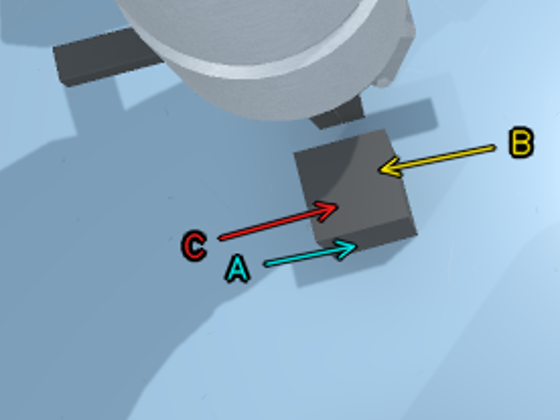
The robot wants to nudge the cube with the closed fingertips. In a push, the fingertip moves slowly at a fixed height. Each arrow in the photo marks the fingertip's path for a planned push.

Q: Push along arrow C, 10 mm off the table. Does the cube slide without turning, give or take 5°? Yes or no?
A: Yes

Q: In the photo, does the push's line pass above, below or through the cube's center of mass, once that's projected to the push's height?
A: Through it

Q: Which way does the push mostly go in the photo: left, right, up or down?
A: right

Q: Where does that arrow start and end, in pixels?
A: From [220, 238] to [334, 207]
